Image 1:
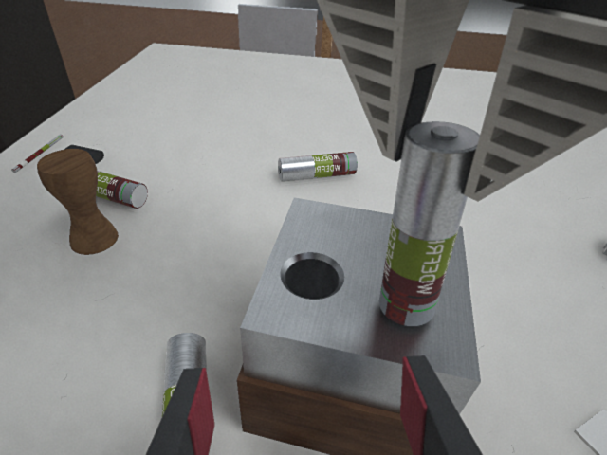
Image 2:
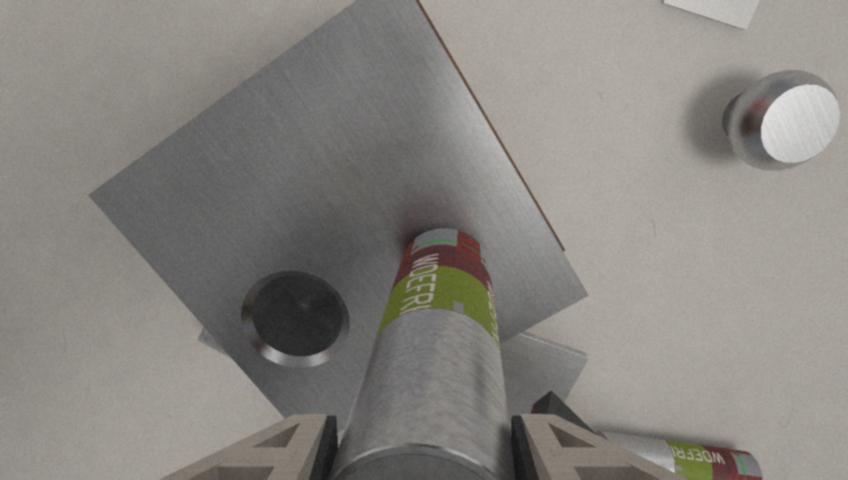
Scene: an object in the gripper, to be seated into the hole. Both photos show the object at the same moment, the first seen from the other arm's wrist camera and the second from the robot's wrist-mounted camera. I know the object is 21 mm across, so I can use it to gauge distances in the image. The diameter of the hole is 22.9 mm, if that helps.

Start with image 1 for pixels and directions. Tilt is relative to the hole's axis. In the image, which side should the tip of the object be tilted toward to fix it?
Left
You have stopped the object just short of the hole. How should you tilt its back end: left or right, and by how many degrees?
Right, 4°
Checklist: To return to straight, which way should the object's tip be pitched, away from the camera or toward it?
The tip should be pitched 2° away from the camera.
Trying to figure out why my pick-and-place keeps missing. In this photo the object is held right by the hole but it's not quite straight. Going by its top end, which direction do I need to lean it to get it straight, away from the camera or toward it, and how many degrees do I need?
Toward the camera, 2°
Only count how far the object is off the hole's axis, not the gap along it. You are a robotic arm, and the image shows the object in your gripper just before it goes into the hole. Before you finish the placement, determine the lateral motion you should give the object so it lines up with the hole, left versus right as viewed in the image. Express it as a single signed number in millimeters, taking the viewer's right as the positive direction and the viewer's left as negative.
-39 mm
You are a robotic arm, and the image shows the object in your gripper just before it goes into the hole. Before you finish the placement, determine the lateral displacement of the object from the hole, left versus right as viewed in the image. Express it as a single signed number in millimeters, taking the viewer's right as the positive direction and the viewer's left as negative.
+39 mm
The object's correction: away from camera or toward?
Away from the camera.
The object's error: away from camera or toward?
Toward the camera.
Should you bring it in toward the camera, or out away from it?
Out away from it
